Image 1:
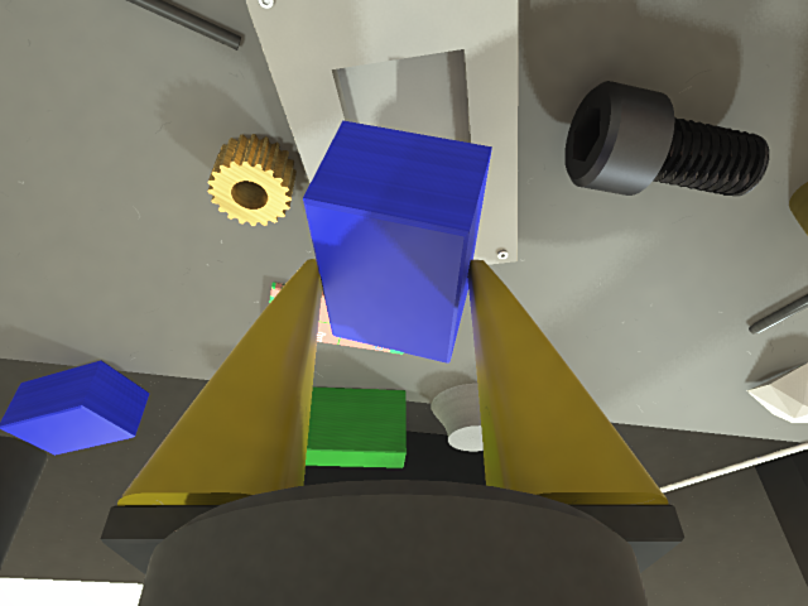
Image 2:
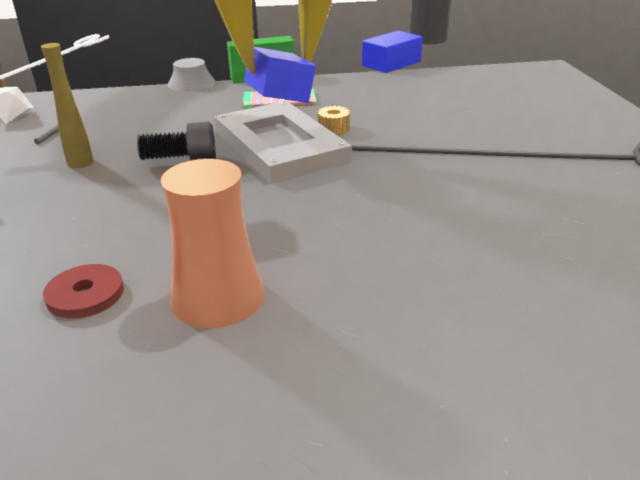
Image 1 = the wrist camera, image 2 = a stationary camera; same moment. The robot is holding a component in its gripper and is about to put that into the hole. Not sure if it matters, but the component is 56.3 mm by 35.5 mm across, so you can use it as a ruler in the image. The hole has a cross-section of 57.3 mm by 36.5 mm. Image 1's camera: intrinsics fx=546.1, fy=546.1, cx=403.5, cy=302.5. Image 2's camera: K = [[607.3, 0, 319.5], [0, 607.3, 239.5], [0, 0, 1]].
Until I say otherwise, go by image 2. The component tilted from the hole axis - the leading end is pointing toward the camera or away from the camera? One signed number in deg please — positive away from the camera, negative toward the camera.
-10
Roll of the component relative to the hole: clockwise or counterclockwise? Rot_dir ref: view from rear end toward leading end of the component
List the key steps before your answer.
Across its leading end, its midline runs from (254, 89) to (296, 95)
Matched to the hole, that would run from (255, 89) to (294, 94)
So it's rolled about 10° clockwise
So: Clockwise
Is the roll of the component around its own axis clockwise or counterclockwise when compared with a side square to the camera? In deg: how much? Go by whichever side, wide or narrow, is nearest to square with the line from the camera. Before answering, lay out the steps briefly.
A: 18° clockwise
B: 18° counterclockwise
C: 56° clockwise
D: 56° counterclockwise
Across its leading end, its midline runs from (254, 89) to (296, 95)
Square to the camera, that would run from (253, 87) to (297, 96)
So it's rolled about 18° counterclockwise
So: B
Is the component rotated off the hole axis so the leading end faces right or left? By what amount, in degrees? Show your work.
Leading end at (275, 92)
20 mm back along its center line: (279, 65)
If it were straight, that would be at (273, 66)
The difference has a component of 6.1 px right
At about 1.34 px/mm, that's 6.1 / 1.34 = 4.6 mm
Its rear end leans asin(4.6 / 20) = 13° that way, so its leading end points left
So: 13° left
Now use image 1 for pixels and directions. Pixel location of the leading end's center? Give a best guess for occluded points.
(414, 215)
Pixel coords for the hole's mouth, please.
(412, 149)
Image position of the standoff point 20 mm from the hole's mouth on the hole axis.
(413, 190)
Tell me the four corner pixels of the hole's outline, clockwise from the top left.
(331, 69), (464, 48), (476, 212), (372, 225)
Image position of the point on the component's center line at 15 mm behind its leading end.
(400, 256)
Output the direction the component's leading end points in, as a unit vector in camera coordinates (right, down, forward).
[0.26, -0.80, 0.54]
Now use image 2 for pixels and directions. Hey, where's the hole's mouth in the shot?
(277, 130)
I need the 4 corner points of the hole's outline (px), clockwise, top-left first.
(242, 123), (282, 114), (315, 138), (272, 148)
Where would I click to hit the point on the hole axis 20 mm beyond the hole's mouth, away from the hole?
(276, 106)
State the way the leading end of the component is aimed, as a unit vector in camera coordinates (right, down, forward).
[-0.20, 0.91, 0.36]
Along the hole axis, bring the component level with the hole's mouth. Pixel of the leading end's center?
(277, 130)
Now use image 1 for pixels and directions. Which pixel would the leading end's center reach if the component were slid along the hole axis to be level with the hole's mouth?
(412, 148)
